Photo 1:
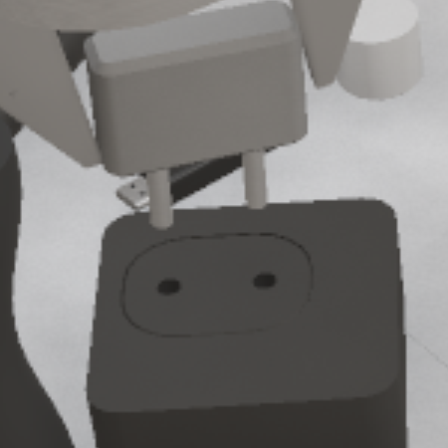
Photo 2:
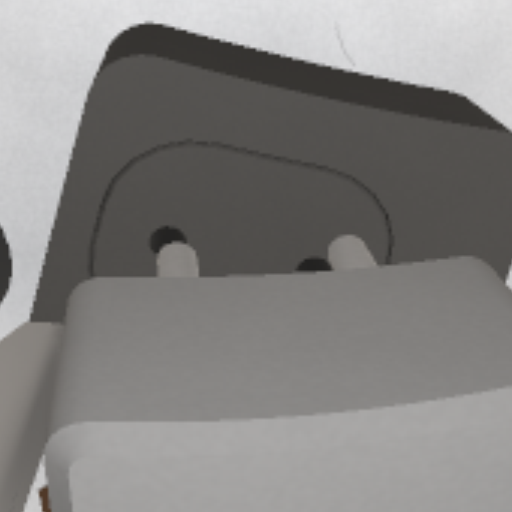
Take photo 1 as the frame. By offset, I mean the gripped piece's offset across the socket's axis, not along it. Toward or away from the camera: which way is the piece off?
Away from the camera
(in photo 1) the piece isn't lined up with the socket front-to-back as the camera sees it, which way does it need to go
forward, toward the camera
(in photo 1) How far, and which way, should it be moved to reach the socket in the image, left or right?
0.7 mm left
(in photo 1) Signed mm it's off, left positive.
-0.7 mm
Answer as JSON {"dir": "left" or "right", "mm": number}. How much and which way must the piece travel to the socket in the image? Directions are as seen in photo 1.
{"dir": "left", "mm": 0.7}
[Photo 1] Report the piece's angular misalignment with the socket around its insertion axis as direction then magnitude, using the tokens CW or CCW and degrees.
CCW 15
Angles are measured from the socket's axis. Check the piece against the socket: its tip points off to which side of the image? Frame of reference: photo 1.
Left
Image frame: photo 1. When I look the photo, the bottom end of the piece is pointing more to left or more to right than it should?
left
